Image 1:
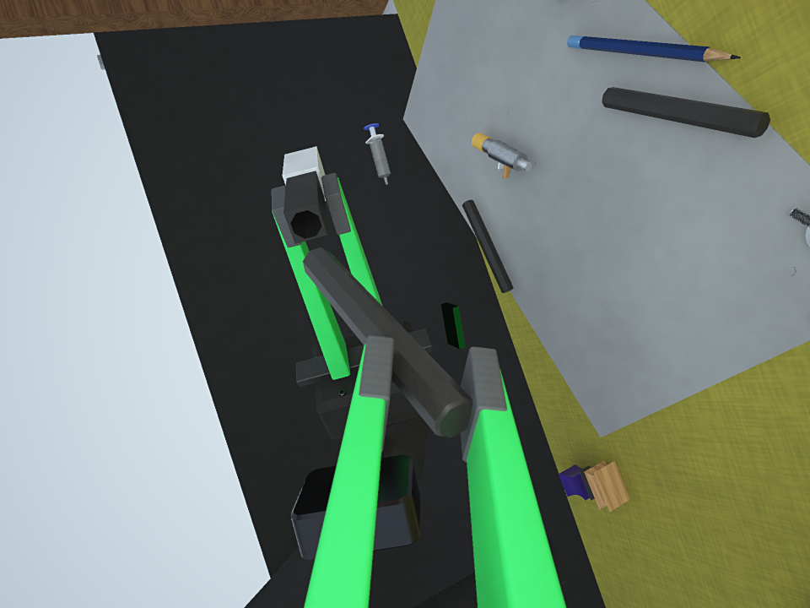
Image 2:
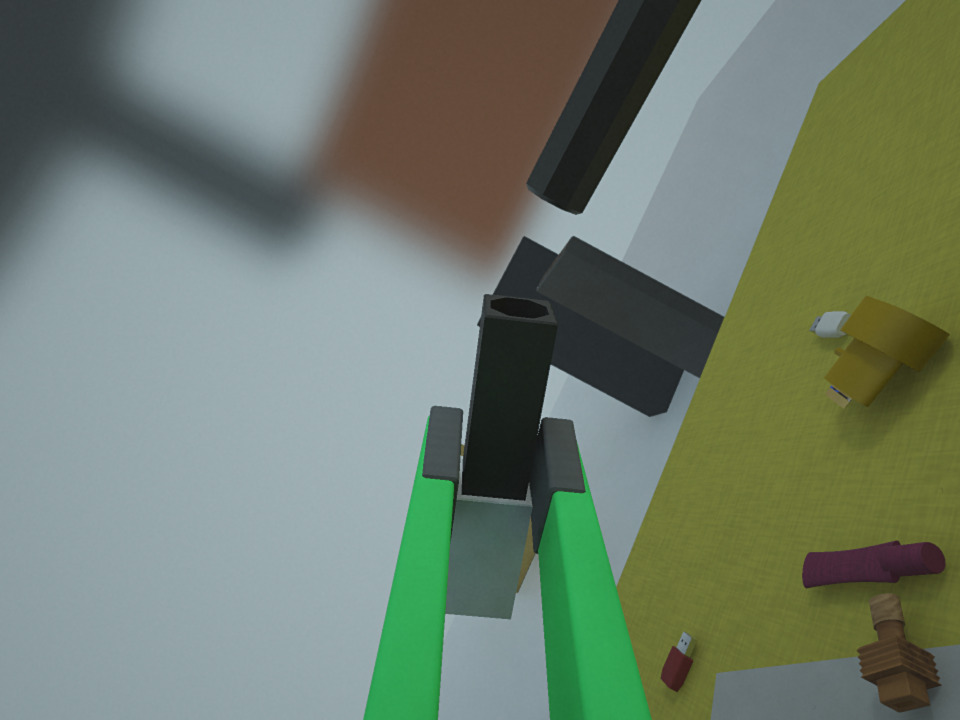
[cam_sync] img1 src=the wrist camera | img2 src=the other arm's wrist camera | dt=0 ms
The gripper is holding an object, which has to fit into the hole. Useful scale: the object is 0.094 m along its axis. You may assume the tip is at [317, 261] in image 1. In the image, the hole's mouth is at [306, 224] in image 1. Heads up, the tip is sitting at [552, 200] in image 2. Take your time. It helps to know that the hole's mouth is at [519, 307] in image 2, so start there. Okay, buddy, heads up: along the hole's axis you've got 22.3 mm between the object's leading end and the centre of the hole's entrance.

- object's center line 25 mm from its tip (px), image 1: [342, 290]
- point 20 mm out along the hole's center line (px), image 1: [306, 246]
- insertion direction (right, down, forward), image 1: [-0.17, -0.54, 0.82]
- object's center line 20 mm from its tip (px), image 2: [611, 90]
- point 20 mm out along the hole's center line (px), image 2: [534, 207]
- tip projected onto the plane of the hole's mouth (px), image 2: [532, 318]
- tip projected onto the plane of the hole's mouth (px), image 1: [315, 235]
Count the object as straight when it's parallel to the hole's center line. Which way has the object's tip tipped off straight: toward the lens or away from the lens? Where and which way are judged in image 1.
Away from the lens, by 3.0°.
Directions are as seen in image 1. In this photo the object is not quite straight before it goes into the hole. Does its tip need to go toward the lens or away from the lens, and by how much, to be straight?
Toward the lens, 3.0°
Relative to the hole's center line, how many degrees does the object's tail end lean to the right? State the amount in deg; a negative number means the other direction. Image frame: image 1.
+19.0
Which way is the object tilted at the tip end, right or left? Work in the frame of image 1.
Left
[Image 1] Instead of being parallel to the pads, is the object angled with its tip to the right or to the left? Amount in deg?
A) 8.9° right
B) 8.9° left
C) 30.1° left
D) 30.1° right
C
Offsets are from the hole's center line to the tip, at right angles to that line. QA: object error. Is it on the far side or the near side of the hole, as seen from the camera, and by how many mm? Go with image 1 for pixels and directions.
Far side, 4.9 mm
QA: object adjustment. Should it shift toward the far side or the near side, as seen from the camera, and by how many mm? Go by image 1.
Near side, 4.9 mm
